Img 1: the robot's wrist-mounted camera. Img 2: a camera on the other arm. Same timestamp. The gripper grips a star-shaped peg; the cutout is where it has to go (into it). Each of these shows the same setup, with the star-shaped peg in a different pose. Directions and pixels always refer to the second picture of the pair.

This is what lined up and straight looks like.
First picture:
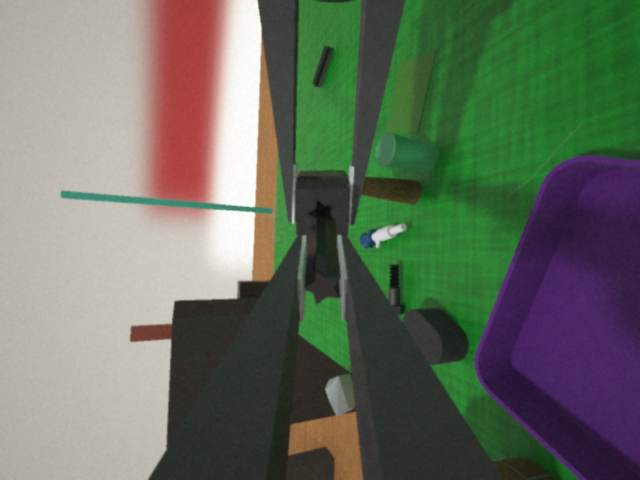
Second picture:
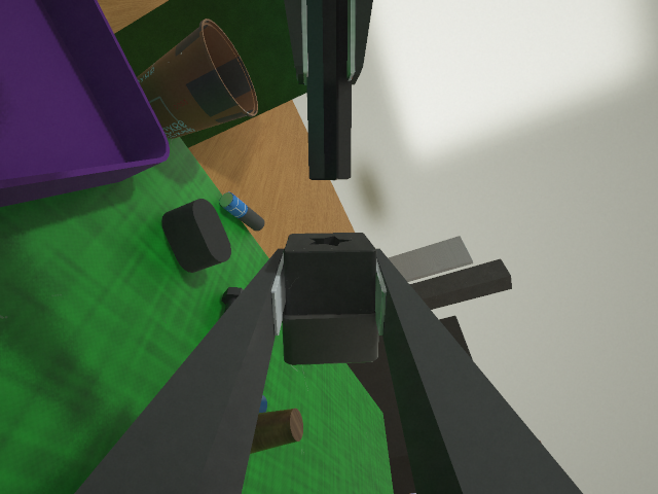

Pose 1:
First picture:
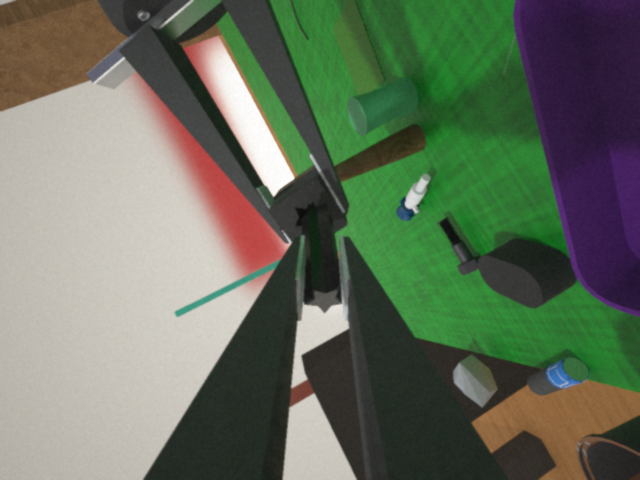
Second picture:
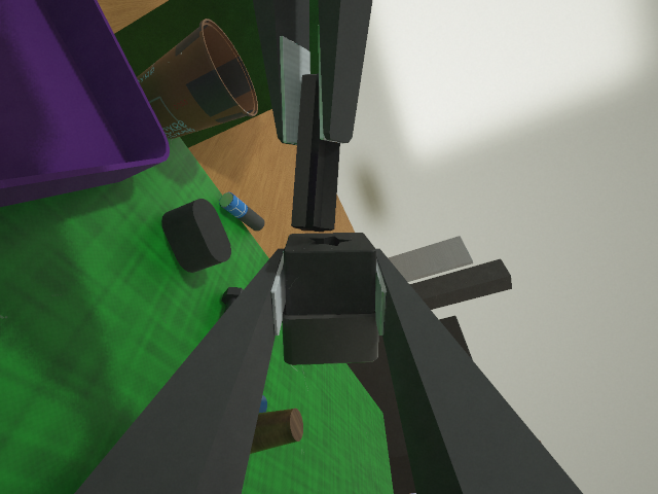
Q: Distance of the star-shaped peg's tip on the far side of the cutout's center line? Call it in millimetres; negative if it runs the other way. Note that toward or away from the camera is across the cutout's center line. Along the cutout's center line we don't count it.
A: -0.3
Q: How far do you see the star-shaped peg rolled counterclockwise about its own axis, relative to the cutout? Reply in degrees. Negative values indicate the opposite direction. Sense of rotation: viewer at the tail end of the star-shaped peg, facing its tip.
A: -17
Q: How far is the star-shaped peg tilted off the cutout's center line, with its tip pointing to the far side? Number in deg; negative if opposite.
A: -17
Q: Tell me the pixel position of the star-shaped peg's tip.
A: (312, 230)
